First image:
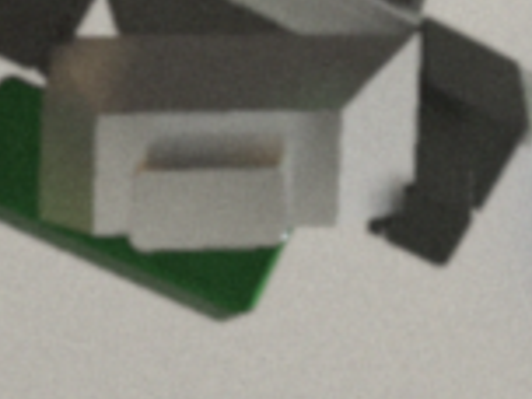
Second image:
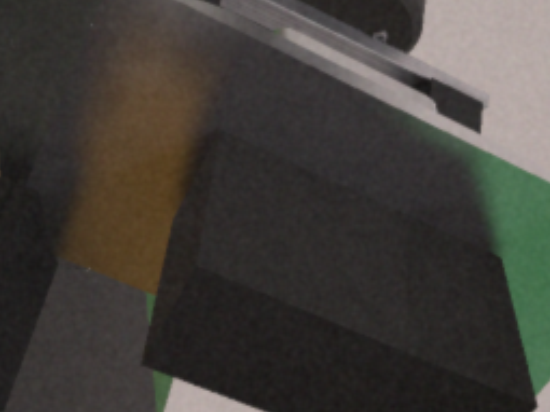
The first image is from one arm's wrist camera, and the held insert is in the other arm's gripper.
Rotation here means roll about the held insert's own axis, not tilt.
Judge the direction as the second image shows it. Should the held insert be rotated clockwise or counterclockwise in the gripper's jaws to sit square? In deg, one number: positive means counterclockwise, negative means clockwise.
28
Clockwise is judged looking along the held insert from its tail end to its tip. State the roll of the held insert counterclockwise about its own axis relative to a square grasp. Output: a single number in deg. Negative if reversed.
-28
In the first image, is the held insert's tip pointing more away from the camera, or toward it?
toward
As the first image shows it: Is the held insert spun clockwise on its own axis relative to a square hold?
no
